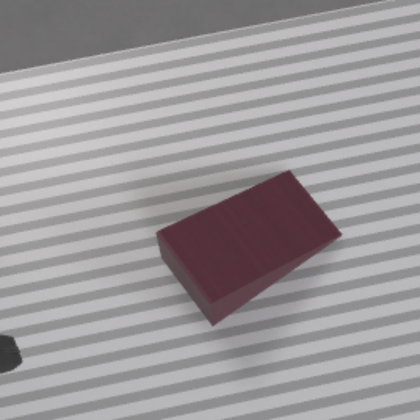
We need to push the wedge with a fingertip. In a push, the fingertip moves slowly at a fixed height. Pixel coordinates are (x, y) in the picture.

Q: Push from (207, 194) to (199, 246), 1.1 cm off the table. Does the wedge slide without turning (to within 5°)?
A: No.
